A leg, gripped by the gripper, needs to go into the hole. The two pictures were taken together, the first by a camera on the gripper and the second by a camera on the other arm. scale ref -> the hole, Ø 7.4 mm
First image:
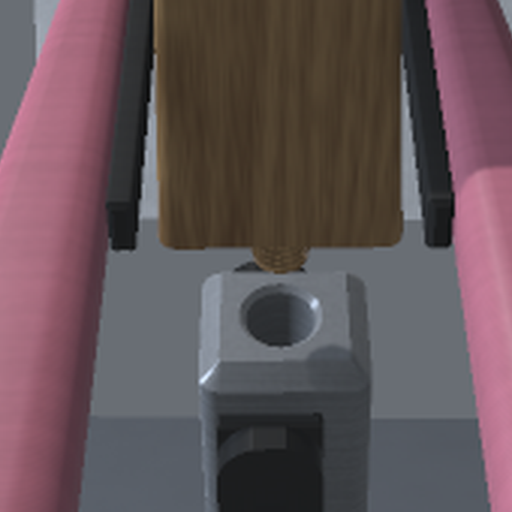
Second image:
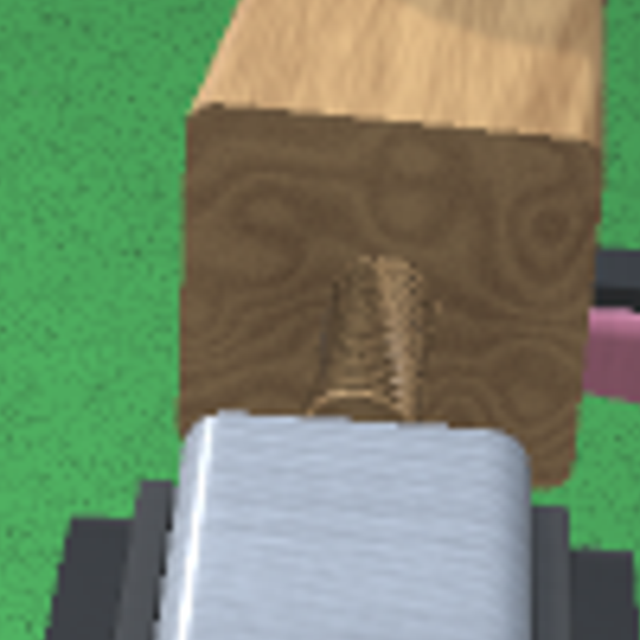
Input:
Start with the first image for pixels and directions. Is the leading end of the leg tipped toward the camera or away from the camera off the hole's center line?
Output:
away

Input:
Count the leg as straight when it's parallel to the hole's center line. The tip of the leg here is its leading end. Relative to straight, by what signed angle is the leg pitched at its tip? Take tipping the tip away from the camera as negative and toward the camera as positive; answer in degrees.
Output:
-4°
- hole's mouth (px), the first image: [280, 314]
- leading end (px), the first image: [280, 252]
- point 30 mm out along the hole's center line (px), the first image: [277, 92]
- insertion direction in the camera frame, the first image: [0.02, 0.85, 0.53]
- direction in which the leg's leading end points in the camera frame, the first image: [0.02, 0.81, 0.59]
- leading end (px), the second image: [356, 440]
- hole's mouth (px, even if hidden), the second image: [349, 543]
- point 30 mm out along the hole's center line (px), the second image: [369, 231]
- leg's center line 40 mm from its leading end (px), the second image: [428, 79]
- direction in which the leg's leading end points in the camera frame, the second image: [-0.12, 0.53, -0.84]
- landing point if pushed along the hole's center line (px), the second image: [349, 545]
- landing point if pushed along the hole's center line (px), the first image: [281, 315]

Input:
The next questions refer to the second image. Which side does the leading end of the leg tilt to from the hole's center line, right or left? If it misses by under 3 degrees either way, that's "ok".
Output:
left

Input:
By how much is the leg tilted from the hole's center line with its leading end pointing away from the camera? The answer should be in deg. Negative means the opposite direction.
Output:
0
